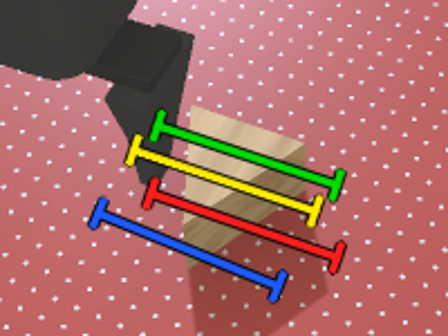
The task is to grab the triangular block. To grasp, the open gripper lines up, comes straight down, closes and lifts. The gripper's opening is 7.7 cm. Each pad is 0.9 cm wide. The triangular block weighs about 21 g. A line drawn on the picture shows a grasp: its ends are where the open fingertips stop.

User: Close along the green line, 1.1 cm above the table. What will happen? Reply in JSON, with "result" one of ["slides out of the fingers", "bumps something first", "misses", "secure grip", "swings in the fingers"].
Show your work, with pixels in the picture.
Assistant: Open fingertips: (157, 125) and (336, 185)
Way in: clear.
The fingers overlap it by 1.6 cm from their tips.
Width at the pads: 4.7 cm
Once gripped, the pads press on it head-on.
Weight: about 21 g
Center of mass: (228, 179), 1.7 cm horizontally from the middle of where it's gripped
The pads can hold that.
Answer: {"result": "secure grip"}
